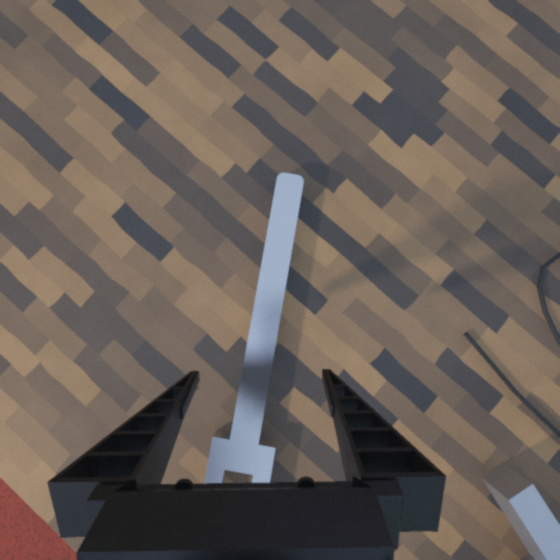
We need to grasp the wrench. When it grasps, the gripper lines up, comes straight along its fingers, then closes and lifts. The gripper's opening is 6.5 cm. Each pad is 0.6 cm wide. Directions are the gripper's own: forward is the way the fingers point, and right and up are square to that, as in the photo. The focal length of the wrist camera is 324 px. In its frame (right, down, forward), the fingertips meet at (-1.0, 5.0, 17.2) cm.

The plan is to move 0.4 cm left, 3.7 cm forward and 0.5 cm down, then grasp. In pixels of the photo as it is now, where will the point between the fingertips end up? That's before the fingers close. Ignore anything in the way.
(257, 349)

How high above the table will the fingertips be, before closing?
0.7 cm

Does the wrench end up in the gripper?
Yes.

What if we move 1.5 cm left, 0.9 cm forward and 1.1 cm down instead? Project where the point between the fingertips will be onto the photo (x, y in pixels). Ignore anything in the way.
(236, 384)
